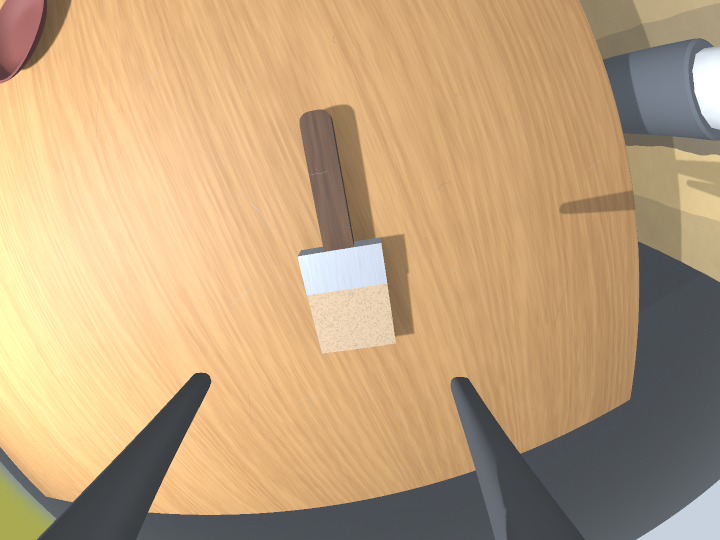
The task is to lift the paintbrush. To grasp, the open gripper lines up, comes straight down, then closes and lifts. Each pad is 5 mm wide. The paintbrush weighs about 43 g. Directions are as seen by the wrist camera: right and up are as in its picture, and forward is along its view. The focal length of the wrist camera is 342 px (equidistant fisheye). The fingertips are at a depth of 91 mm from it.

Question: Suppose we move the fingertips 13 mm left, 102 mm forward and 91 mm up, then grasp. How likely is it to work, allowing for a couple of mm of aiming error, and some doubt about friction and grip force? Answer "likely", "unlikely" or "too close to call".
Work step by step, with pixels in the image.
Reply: Open fingertips: (264, 172) and (381, 169)
Their height above the table: 5 mm
Way in: clear.
The fingers overlap it by 7 mm from their tips.
Width at the pads: 18 mm
Once gripped, the pads press on it about 10° from head-on.
Weight: about 43 g
Center of mass: (342, 259), 56 mm horizontally from the middle of where it's gripped
The pads can hold that.
Answer: likely
